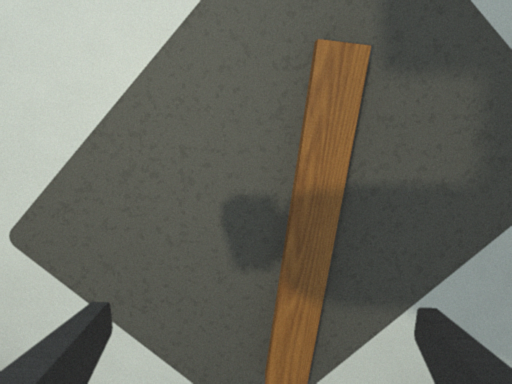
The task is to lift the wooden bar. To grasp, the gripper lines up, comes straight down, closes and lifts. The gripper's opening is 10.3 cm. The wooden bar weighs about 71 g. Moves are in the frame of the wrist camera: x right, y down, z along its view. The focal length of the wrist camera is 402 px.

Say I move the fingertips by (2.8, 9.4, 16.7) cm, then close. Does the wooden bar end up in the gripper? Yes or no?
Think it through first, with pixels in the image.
Open fingertips: (227, 371) and (364, 374)
Their height above the table: 0.5 cm
Way in: clear.
The fingers overlap it by 1.1 cm from their tips.
Width at the pads: 3.0 cm
Once gripped, the pads press on it head-on.
Weight: about 71 g
Center of mass: (309, 235), 11.5 cm horizontally from the middle of where it's gripped
The pads can hold that.
Answer: Yes

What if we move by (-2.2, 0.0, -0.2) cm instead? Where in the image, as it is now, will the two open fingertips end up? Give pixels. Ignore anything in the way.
(42, 317) and (350, 323)
